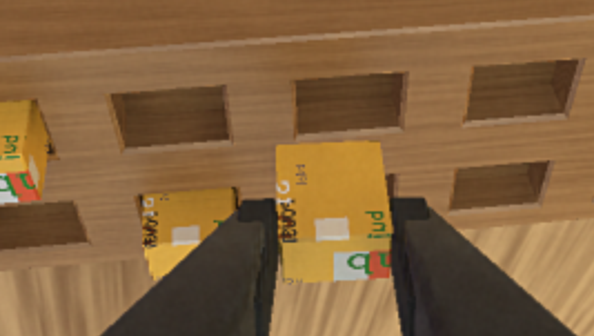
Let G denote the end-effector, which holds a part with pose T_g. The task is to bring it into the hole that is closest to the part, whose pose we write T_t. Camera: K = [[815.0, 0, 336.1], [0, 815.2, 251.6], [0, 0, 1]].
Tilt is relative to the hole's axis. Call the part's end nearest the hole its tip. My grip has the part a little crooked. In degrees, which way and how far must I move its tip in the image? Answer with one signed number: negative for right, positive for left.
3°
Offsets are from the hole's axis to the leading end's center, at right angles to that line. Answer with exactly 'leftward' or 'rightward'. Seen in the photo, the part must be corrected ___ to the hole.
rightward
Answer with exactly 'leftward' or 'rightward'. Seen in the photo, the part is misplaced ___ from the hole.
leftward
